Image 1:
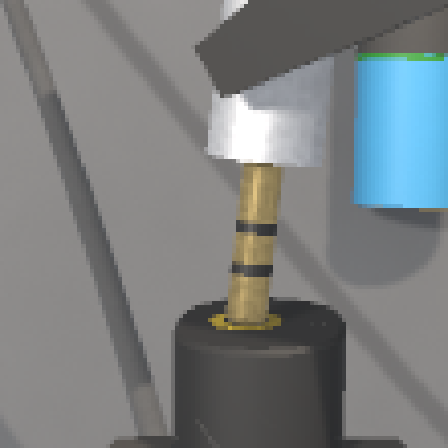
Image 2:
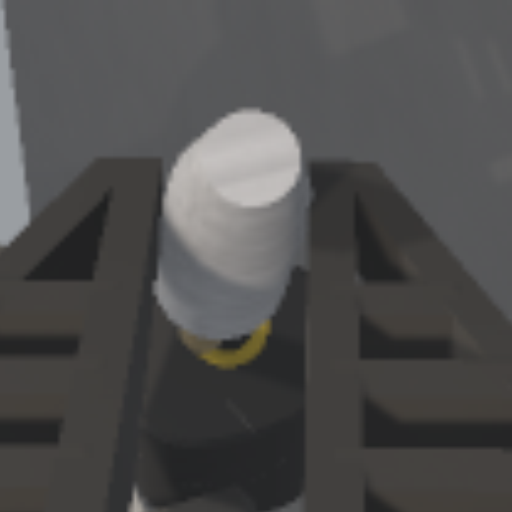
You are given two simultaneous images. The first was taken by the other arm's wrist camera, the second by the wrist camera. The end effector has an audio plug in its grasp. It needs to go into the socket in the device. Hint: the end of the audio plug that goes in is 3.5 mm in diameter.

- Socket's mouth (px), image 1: [246, 320]
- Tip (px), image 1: [245, 323]
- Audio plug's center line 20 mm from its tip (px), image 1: [272, 89]
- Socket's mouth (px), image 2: [228, 327]
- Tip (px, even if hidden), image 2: [201, 332]
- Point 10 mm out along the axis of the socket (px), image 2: [226, 273]
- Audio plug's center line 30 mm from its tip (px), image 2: [243, 186]
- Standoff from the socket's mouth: 0 mm
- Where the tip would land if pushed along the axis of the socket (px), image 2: [201, 334]
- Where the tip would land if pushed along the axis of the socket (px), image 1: [245, 327]
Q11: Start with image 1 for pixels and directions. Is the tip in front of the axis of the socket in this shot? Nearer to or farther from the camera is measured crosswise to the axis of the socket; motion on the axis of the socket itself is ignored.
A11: Yes
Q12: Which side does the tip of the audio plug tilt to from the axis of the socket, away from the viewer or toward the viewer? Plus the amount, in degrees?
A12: Toward, 6°
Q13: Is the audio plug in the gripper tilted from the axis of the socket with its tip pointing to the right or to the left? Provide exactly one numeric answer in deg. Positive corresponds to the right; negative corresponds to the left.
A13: -6
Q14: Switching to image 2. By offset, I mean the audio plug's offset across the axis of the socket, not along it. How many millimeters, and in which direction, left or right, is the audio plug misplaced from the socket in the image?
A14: 2 mm, left
